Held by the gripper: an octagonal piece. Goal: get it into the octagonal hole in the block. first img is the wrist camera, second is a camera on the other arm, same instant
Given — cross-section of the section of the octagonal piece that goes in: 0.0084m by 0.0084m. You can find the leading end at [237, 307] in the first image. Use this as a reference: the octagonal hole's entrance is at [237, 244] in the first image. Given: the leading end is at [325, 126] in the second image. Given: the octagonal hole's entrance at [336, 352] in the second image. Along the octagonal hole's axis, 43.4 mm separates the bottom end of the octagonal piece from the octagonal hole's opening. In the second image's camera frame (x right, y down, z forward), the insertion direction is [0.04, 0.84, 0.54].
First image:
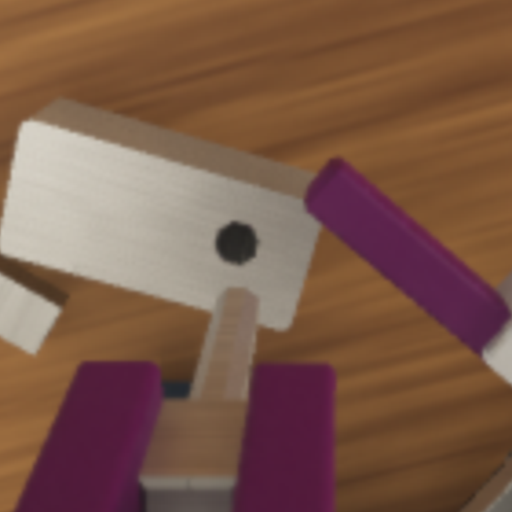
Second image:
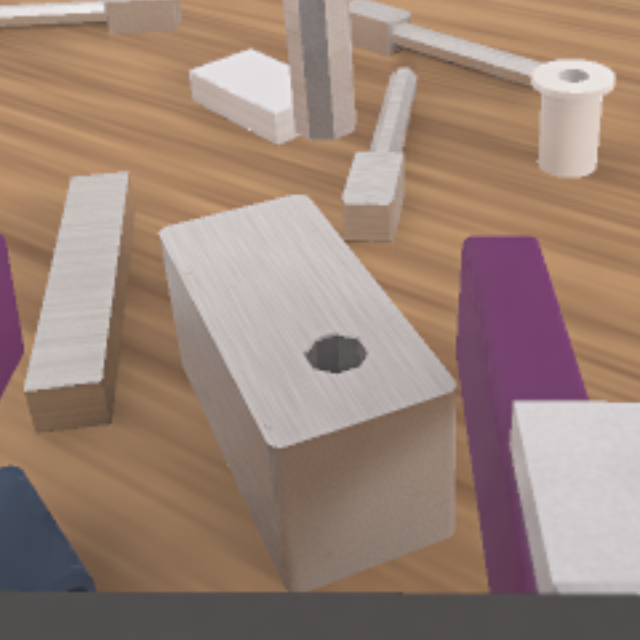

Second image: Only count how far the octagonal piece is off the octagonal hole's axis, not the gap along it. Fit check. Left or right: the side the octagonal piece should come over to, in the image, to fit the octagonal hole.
Left

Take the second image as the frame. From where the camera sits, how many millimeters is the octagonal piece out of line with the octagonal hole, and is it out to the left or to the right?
0.8 mm, to the right

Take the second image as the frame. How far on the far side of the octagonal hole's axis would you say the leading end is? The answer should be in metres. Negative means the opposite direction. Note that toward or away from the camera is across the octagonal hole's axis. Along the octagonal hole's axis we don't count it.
-0.0026

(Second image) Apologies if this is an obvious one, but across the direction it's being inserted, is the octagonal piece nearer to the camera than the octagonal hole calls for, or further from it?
nearer

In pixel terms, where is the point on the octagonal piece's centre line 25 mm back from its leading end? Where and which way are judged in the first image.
[228, 352]

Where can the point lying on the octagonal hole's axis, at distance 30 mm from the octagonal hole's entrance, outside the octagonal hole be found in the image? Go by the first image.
[229, 282]

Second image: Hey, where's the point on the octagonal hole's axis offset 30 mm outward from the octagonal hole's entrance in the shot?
[325, 198]

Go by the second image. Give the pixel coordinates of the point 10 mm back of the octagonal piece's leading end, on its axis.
[320, 61]

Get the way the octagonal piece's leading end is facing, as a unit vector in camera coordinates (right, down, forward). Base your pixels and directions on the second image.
[0.04, 0.85, 0.53]

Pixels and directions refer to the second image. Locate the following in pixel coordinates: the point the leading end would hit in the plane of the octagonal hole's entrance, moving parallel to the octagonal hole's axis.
[342, 361]

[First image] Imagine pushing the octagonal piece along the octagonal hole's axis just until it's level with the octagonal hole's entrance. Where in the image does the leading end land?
[248, 247]

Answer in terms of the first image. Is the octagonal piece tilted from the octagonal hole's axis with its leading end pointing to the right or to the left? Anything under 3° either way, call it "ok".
ok
